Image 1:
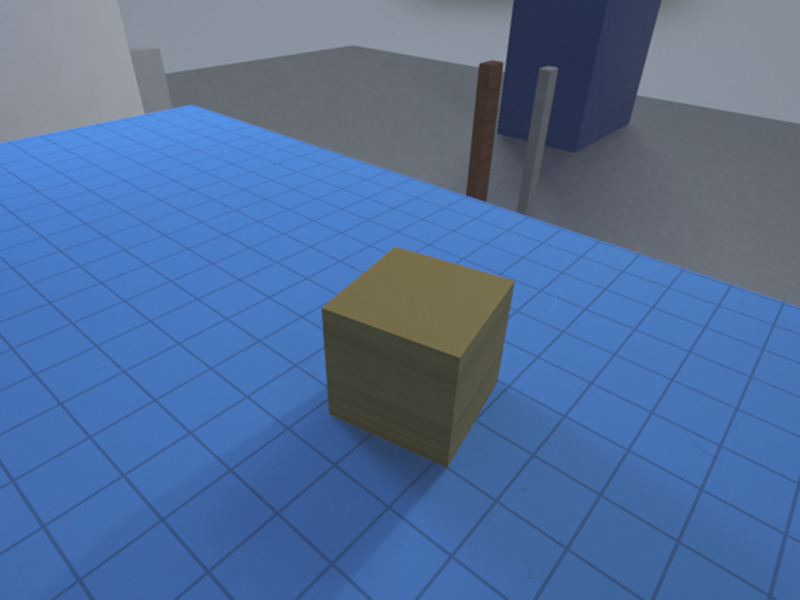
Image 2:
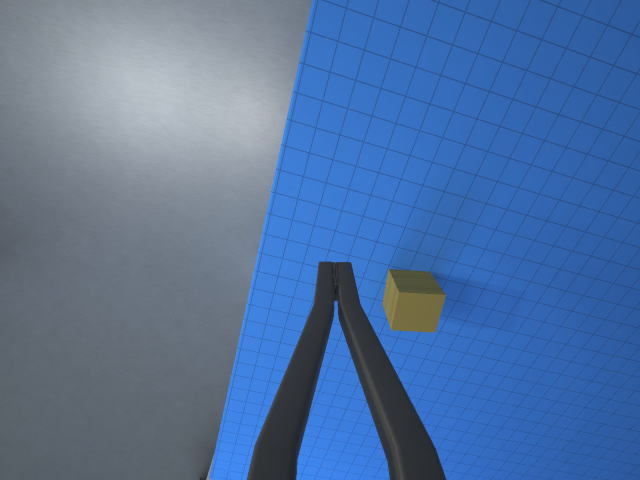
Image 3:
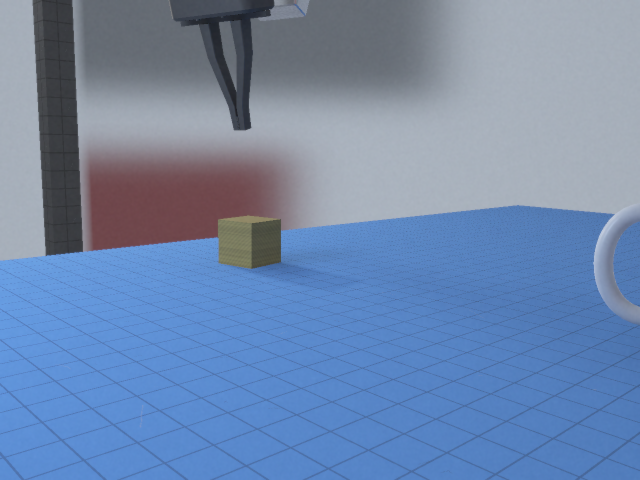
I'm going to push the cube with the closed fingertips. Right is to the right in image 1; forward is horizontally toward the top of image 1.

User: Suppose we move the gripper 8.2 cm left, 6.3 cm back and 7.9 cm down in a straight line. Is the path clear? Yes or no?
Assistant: Yes
